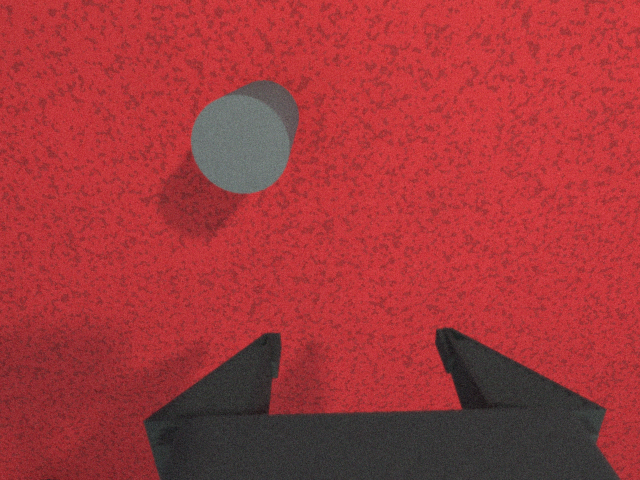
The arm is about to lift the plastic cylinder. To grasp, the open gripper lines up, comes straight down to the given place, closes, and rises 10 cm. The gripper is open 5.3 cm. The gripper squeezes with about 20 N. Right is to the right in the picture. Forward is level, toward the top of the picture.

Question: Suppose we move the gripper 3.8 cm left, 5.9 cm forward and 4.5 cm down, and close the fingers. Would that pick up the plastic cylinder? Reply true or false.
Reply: true

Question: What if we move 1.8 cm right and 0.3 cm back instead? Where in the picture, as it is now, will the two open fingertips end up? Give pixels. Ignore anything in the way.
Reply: (334, 345) and (487, 341)

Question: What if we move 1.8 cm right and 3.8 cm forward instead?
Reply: (334, 238) and (507, 233)

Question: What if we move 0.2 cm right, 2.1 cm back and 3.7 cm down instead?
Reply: (293, 327) and (412, 323)
